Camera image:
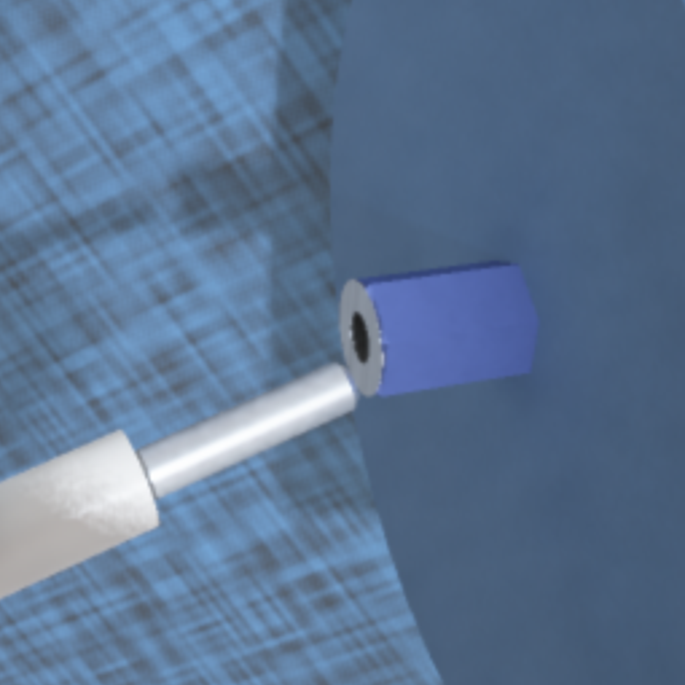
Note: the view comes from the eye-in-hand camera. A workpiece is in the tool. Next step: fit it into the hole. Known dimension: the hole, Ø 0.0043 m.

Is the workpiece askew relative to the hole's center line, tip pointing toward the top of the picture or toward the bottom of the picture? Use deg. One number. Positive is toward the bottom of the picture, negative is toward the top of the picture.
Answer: -14.5
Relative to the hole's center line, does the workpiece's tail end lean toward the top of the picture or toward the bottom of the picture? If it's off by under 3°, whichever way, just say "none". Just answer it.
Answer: down
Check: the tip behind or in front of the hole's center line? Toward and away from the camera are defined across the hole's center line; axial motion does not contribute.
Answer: in front
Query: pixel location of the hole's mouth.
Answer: (360, 337)
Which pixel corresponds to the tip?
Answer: (350, 382)
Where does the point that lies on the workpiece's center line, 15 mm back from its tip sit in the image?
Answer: (175, 461)
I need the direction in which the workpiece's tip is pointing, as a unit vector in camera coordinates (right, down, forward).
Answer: [0.90, -0.33, 0.29]
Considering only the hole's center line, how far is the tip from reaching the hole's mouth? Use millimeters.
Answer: 3.3 mm
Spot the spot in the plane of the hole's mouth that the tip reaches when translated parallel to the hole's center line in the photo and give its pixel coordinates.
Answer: (388, 376)
